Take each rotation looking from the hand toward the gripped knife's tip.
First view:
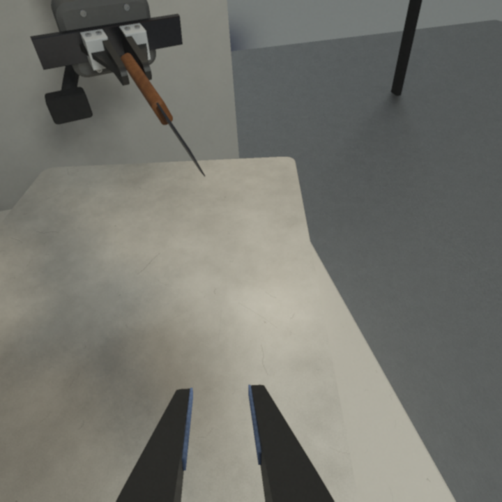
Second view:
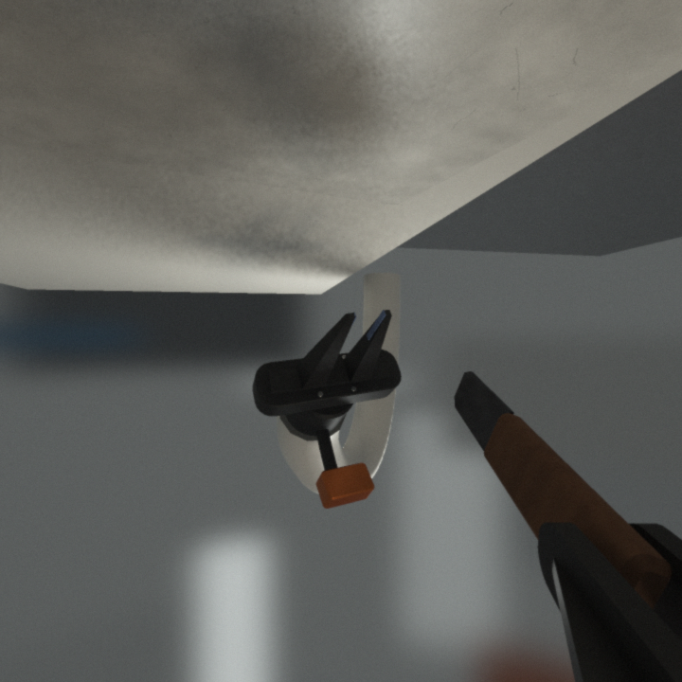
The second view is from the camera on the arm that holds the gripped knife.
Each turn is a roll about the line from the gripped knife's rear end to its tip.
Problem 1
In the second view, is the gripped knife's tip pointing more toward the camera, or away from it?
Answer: Away

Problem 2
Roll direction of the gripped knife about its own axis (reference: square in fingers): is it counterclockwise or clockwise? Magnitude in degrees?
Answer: Clockwise, 19.8 degrees

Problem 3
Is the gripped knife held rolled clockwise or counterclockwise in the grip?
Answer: Clockwise
